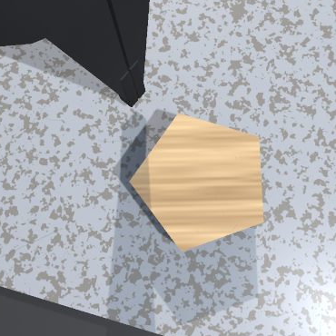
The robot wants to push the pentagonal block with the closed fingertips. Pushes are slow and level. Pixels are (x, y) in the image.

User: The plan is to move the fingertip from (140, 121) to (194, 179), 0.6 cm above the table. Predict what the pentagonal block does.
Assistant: It slides along with almost no turn.
